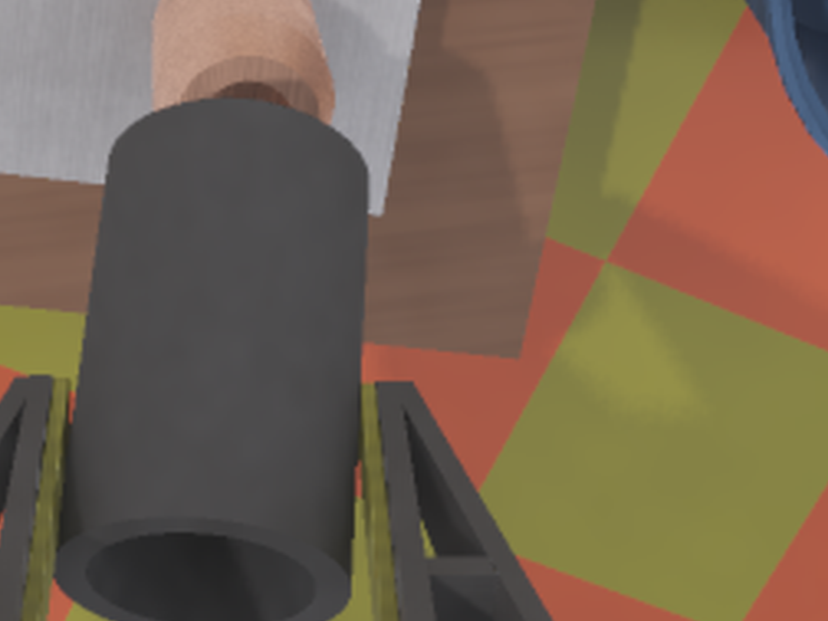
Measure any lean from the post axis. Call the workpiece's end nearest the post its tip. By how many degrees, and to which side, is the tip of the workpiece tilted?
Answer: 10° to the right
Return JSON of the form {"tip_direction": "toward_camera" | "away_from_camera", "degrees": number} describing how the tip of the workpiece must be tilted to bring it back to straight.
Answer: {"tip_direction": "away_from_camera", "degrees": 33}
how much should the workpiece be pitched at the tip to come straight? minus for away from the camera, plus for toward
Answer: -33°
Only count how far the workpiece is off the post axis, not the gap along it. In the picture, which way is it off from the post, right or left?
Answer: left
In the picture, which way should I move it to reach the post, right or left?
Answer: right
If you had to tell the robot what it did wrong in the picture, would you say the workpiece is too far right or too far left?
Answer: I'd say it's too far left.
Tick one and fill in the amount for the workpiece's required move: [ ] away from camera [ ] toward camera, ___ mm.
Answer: Toward camera, 1.0 mm
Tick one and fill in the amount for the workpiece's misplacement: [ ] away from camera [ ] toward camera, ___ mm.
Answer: Away from camera, 1.0 mm
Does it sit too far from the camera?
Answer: Yes.
